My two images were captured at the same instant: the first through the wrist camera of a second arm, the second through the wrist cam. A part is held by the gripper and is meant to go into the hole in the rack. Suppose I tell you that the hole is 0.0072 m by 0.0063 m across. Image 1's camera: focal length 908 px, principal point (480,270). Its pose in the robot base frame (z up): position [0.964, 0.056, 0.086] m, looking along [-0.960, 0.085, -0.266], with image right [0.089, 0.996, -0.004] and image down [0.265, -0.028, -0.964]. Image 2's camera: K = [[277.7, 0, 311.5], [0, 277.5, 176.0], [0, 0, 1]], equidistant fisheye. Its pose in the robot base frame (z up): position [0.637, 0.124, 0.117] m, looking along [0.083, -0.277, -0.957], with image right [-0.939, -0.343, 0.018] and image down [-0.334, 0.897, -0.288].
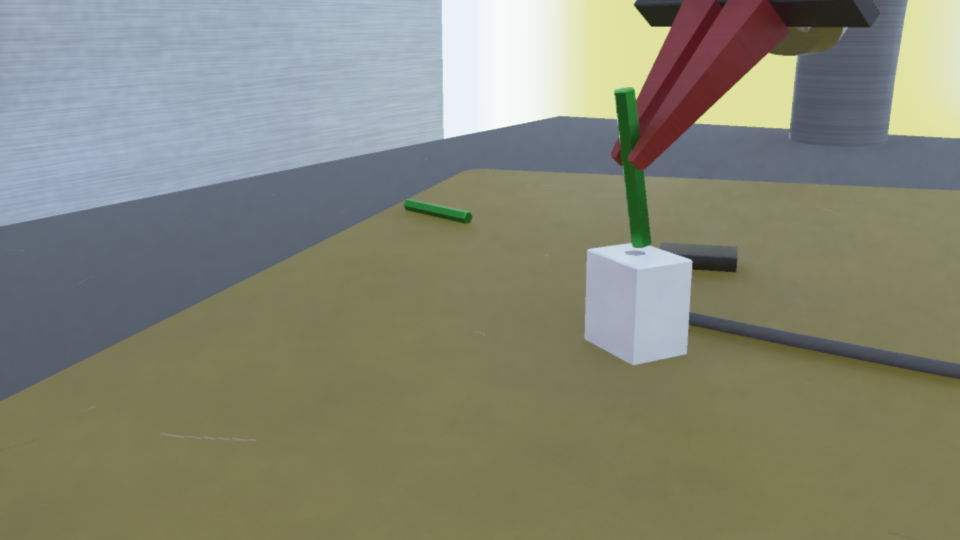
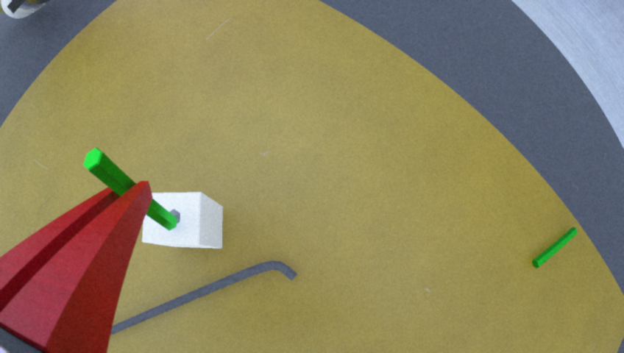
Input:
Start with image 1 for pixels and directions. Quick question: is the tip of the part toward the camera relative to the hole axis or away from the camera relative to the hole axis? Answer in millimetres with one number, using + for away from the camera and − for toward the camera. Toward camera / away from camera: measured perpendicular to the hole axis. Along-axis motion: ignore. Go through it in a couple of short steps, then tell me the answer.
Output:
Image 1: tip at (641,245), hole at (635,252)
Image 2: tip at (170,222), hole at (173,217)
Let g be the gap along the axis, d the offset away from image 1's camera, and s the offset to the right in image 1
s ≈ 1.9 mm
In image 1 it looks 2.6 mm out along the axis: 0.97 g + 0.25 d = 2.6
In image 2 it looks 0.4 mm out along the axis: 0.48 g - 0.82 d + 0.32 s = 0.4
Solving: g = 2.3 mm, d = 1.6 mm
=> 1.6

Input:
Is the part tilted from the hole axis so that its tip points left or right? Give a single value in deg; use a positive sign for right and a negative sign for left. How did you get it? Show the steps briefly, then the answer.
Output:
Tip at (641,245)
30 mm back along its center line: (631,153)
If it were straight, that would be at (645,150)
The difference has a component of 14.4 px left
At about 3.31 px/mm, that's 14.4 / 3.31 = 4.4 mm
Its back end leans asin(4.4 / 30) = 8° that way, so its tip points right
=> 8
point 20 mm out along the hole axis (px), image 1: (637,190)
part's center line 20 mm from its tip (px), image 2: (145,203)
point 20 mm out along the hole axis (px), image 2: (147,208)
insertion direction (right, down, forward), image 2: [-0.02, 0.29, 0.96]
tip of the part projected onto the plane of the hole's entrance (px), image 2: (173,223)
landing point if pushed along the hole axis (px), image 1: (641,251)

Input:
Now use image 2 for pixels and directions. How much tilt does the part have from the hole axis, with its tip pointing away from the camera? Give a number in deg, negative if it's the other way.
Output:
-2

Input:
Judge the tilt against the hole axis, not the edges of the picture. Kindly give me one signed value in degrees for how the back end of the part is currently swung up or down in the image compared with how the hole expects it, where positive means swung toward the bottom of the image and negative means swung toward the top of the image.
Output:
-10°

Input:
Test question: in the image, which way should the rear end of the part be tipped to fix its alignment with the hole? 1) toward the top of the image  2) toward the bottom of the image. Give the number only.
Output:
2
